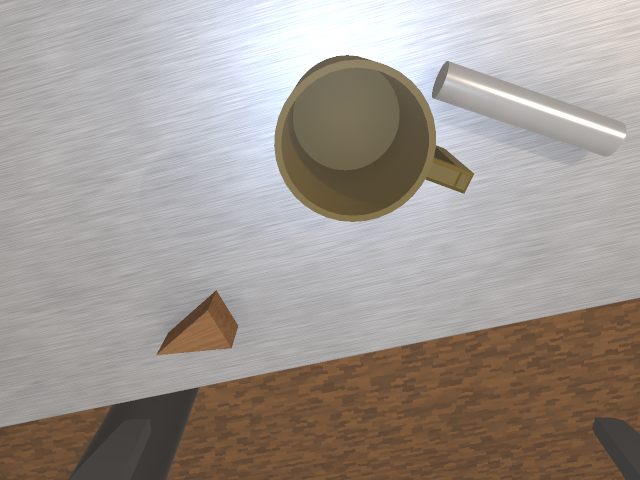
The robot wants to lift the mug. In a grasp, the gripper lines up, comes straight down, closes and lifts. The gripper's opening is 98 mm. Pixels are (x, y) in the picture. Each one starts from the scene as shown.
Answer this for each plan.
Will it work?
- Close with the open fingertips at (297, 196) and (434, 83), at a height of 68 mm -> Yes.
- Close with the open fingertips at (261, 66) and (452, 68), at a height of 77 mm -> No.
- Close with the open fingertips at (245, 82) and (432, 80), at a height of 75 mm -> No.
